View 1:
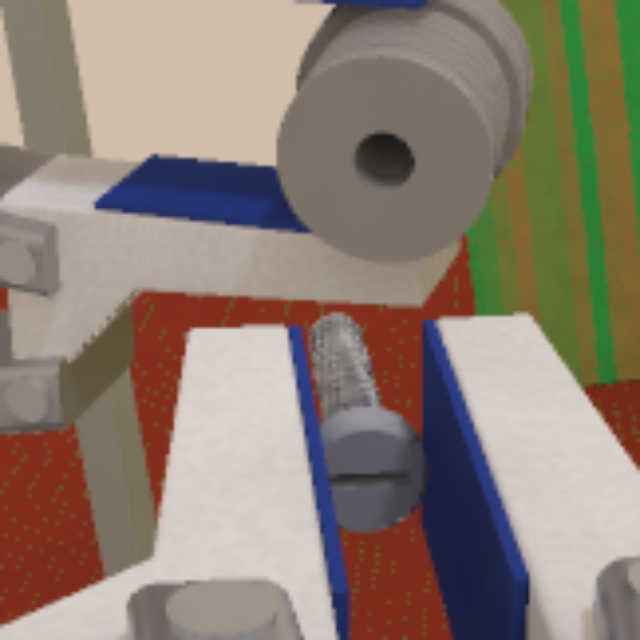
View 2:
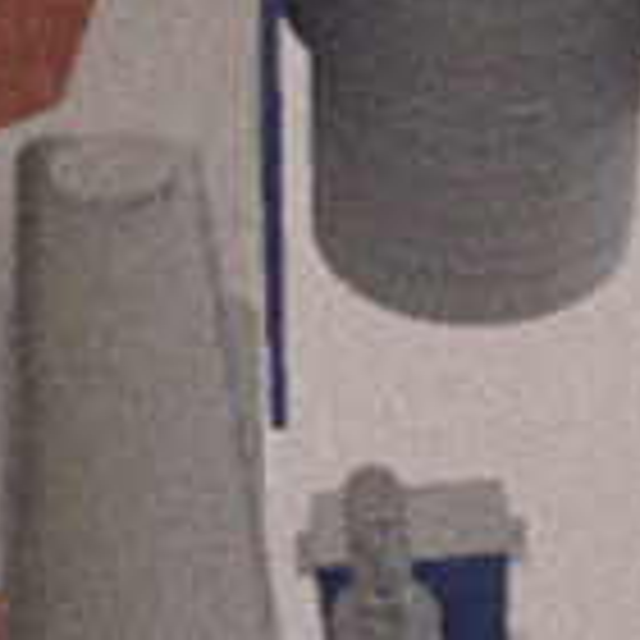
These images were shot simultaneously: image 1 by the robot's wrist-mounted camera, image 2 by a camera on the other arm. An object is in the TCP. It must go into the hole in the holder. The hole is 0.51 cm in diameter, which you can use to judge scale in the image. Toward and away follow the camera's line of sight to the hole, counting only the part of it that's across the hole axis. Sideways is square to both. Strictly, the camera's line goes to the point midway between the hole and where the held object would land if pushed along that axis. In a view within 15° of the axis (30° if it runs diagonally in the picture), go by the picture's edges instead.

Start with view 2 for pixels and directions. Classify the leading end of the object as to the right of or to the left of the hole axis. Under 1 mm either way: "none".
Left

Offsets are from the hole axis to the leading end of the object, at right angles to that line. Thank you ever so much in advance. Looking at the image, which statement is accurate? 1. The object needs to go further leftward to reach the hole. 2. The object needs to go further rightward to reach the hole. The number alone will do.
2

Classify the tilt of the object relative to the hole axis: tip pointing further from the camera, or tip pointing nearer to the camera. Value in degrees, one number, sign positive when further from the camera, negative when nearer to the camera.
-15

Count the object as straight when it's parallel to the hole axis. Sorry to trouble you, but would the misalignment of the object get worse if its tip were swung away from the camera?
No
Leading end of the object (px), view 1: [335, 338]
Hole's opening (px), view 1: [383, 161]
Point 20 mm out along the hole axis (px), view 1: [341, 255]
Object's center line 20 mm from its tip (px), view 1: [362, 457]
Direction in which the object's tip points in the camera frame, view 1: [-0.05, -0.26, 0.96]
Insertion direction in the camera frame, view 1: [0.21, -0.32, 0.92]
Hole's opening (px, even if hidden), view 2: [472, 219]
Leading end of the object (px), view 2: [372, 490]
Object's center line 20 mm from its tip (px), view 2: [384, 616]
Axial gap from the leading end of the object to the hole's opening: 22.3 mm
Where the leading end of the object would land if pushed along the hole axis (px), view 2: [373, 224]
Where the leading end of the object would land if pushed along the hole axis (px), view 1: [382, 224]
